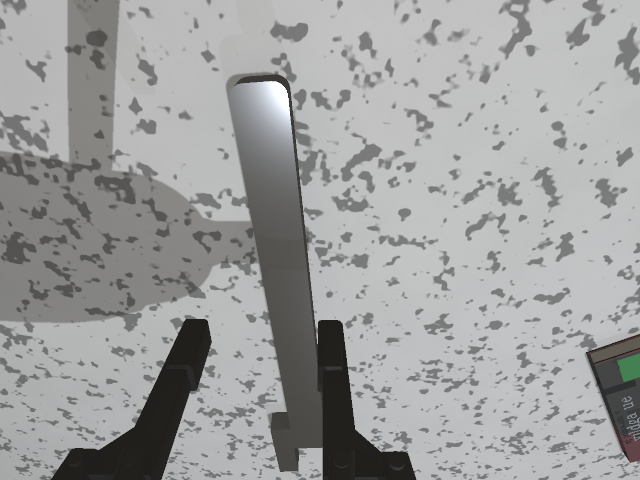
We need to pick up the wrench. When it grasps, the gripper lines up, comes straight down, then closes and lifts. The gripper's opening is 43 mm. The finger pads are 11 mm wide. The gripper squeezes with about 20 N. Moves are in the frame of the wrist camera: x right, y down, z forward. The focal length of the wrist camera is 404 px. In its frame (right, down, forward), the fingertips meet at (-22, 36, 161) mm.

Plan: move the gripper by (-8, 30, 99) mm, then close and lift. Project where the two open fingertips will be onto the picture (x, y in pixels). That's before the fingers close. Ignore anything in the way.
(239, 342) and (306, 342)

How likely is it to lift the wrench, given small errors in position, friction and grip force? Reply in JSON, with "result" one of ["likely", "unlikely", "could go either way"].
{"result": "unlikely"}
